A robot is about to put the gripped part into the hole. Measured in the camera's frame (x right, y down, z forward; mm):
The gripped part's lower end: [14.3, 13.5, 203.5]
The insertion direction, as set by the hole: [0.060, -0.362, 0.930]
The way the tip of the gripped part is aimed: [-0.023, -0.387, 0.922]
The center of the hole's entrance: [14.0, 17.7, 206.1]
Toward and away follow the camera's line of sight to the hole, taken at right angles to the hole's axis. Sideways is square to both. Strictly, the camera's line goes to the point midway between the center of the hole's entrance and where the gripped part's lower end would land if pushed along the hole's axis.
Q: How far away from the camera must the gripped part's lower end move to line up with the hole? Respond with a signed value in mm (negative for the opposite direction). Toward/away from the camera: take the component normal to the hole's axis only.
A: 4.8

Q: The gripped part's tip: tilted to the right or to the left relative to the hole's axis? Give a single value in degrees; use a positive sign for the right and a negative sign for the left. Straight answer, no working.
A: -4.7

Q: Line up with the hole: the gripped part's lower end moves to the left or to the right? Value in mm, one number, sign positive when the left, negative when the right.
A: 0.4

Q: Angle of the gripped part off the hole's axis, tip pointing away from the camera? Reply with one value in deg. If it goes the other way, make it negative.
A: -1.7
